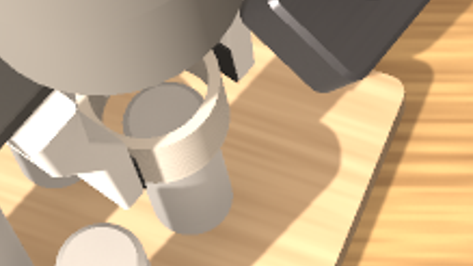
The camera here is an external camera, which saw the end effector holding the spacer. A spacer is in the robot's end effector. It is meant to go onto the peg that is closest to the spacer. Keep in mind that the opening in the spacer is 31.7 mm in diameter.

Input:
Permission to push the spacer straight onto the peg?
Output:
Yes. It's lined up and straight, so push it straight on.
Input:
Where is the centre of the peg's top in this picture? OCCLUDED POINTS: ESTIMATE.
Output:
(165,118)
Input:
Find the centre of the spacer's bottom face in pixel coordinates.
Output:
(160,119)
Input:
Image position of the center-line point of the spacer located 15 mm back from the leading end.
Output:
(151,94)
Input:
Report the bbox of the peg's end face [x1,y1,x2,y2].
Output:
[128, 85, 202, 152]
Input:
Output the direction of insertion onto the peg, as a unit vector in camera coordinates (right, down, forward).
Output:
[0.04, 0.39, 0.92]
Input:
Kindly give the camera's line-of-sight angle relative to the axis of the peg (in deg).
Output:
27°
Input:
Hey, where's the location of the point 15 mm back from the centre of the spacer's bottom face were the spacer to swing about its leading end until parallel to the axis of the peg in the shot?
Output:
(151,95)
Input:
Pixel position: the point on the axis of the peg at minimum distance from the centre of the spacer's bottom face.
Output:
(165,118)
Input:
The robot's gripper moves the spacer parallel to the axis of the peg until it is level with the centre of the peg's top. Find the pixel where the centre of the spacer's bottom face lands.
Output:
(160,119)
